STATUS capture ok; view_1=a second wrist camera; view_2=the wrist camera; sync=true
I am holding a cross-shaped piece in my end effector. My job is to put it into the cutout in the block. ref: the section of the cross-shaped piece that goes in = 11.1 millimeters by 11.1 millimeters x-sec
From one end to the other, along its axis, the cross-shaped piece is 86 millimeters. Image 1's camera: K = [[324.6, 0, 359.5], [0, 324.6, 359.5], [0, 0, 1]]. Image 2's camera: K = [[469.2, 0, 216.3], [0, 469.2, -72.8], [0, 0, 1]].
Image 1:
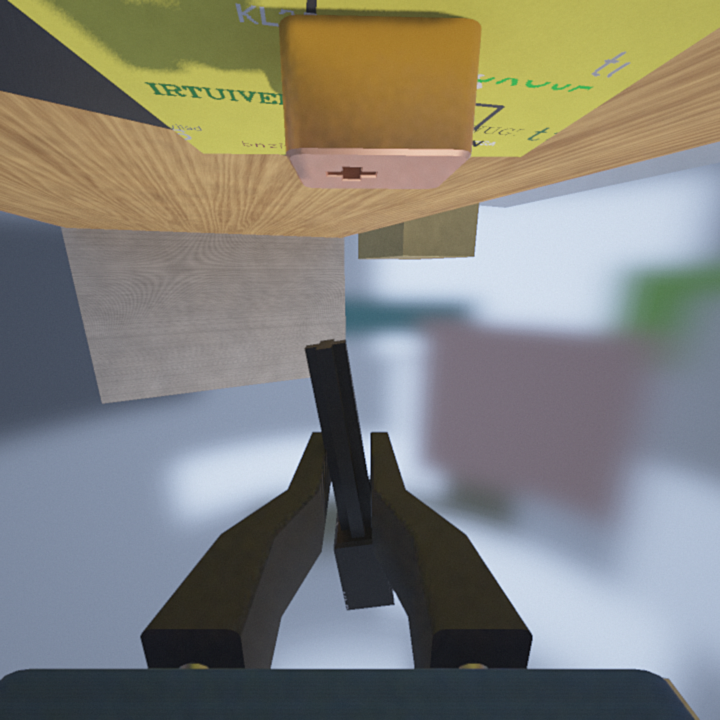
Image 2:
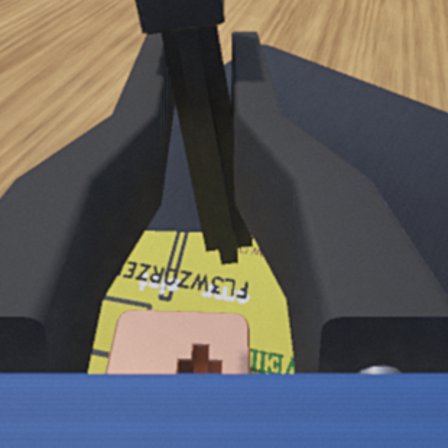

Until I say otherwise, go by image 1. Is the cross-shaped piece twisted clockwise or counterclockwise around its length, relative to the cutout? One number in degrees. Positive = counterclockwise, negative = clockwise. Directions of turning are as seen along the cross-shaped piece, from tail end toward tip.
2
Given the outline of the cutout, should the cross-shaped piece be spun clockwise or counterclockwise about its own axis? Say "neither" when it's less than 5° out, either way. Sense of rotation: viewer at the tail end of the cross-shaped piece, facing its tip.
neither
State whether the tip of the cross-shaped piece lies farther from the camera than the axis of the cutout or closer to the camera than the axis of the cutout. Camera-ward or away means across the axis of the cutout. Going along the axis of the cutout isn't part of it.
Farther
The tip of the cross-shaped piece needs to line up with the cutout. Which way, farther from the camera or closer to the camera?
Closer
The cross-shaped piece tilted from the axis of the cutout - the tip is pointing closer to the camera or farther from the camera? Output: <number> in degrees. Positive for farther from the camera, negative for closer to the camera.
1
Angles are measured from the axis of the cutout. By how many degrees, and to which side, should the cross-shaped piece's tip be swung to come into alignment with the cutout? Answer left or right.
9 degrees, right
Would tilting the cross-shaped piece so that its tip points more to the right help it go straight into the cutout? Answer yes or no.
yes
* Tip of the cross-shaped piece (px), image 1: (325, 343)
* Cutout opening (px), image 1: (351, 174)
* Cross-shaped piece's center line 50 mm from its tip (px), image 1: (354, 498)
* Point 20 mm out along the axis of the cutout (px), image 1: (352, 263)
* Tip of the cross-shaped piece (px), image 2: (229, 241)
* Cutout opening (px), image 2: (199, 369)
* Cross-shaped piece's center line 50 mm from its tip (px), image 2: (194, 54)
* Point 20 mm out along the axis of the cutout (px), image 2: (198, 312)
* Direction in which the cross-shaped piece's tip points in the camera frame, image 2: [0.15, 0.95, 0.27]
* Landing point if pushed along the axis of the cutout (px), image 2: (228, 364)
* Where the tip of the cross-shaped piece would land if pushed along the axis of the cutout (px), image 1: (320, 175)
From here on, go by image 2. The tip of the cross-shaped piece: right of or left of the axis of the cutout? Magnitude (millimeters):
Right, 7 mm
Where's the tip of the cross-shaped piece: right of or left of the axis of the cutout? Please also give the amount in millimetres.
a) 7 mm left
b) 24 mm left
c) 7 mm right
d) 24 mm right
c
